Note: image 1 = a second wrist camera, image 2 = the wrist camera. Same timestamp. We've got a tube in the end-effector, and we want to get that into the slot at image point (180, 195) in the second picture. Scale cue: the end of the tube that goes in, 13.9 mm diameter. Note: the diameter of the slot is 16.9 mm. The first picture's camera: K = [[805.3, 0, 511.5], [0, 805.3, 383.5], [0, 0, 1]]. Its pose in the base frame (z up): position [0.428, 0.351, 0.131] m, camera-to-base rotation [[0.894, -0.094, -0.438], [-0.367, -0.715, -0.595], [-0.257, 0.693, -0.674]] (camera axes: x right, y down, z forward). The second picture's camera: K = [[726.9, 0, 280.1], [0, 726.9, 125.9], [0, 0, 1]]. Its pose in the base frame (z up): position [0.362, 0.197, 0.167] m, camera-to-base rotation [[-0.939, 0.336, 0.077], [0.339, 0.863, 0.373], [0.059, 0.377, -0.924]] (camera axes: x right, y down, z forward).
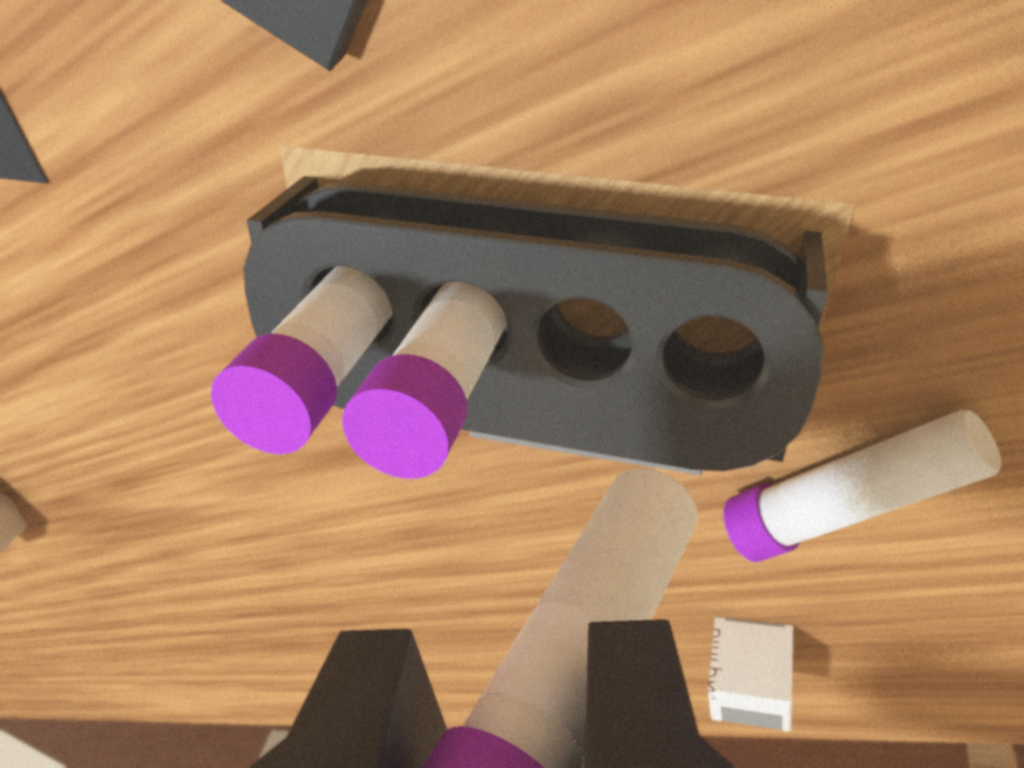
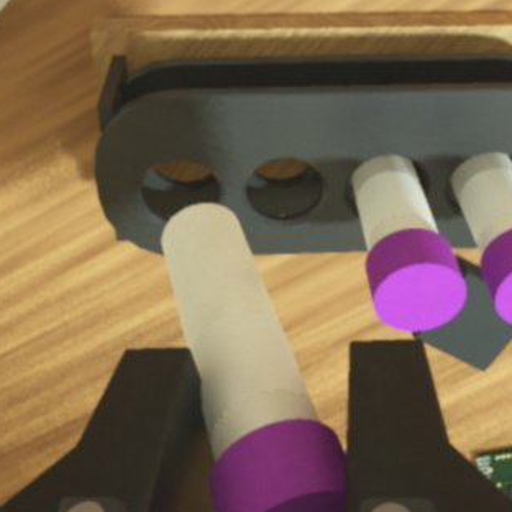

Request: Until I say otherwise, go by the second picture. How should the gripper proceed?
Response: Swing the tube's tail end 13 degrees to the left and 4 degrees further from the camera, pivoting on its tip. Move the tube 4.3 mm to the left and 11.0 mm further from the camera. Then slide it straight in.

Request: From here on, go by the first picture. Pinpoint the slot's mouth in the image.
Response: (712, 362)

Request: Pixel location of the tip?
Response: (655, 500)

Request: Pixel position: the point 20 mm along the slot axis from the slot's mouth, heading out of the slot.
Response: (703, 435)

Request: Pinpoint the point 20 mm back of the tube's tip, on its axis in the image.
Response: (603, 595)

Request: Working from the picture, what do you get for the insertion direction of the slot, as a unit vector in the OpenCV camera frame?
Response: [0.26, -0.56, 0.79]

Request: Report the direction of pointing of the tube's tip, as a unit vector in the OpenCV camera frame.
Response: [0.47, -0.55, 0.69]

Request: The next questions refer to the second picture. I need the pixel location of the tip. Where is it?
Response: (200, 233)

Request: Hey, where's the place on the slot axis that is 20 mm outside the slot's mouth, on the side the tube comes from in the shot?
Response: (174, 260)

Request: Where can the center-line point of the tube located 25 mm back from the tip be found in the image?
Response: (233, 333)

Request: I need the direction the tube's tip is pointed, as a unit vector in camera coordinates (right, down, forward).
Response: [-0.29, -0.47, 0.83]

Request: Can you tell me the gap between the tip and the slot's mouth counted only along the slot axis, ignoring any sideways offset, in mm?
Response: 24.6

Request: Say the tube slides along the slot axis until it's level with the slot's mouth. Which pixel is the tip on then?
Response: (204, 154)

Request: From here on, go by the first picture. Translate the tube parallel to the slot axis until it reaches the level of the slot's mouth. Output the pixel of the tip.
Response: (672, 406)
